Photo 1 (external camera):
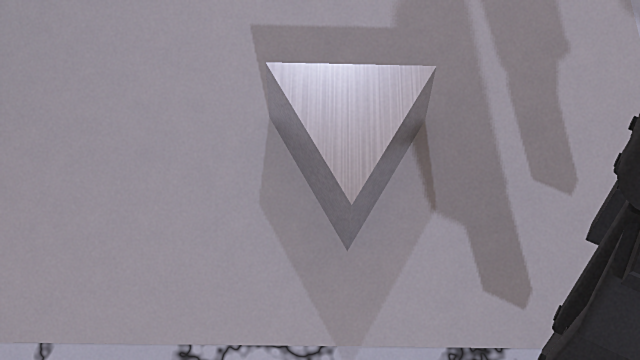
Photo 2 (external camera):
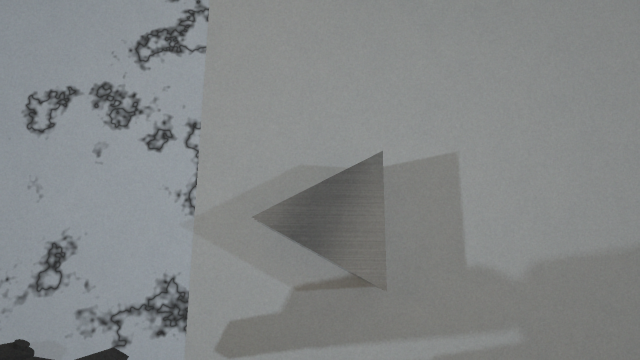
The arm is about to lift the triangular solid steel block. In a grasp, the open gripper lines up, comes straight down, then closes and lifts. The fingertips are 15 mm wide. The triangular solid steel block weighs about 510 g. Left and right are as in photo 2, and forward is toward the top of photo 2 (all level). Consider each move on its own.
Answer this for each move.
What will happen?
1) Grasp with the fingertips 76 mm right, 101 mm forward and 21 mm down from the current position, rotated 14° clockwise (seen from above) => A finger hits the triangular solid steel block on the way in.
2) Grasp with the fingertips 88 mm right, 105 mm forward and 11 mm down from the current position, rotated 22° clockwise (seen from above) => It slips out of the fingers as they lift.
